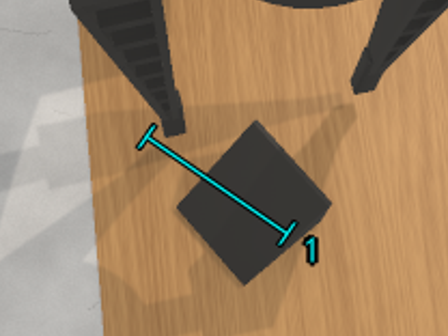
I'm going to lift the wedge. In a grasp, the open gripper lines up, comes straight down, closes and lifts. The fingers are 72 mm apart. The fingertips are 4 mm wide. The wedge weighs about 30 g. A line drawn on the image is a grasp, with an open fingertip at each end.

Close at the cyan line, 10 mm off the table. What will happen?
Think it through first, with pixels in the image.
Open fingertips: (146, 136) and (287, 233)
Way in: a finger hits the wedge at (305, 228).
Answer: A finger hits the wedge on the way in.
